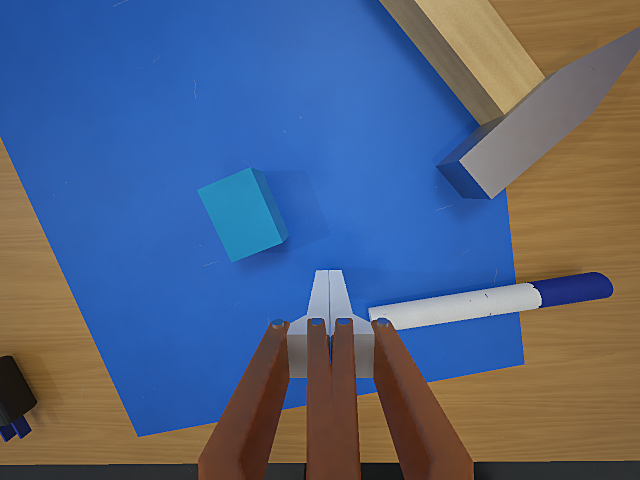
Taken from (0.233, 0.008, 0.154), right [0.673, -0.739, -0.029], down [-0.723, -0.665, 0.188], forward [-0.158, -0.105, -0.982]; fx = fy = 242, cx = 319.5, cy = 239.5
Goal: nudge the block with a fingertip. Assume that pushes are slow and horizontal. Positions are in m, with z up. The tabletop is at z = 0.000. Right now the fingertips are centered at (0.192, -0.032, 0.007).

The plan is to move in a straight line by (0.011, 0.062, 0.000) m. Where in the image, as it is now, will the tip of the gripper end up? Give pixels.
(266, 206)

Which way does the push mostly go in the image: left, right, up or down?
up

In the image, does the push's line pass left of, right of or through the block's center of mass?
Right of it

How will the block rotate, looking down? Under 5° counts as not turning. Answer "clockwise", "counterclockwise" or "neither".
counterclockwise

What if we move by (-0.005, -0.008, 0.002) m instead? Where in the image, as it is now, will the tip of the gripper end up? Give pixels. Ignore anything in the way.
(332, 299)

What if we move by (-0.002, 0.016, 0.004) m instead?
(308, 272)

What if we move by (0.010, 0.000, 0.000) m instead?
(339, 274)
